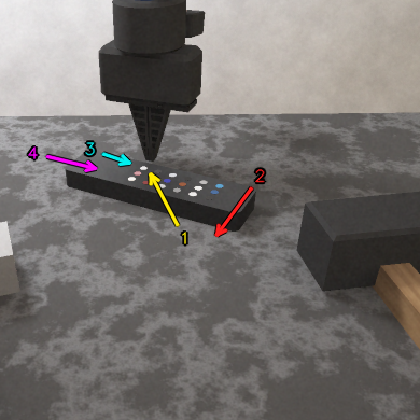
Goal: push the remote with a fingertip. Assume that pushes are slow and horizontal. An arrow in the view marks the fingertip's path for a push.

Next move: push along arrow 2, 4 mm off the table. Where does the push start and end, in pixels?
From (251, 188) to (217, 234)

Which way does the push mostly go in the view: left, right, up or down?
down

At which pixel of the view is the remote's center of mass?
(156, 186)

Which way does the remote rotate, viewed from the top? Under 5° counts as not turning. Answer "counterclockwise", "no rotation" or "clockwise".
clockwise
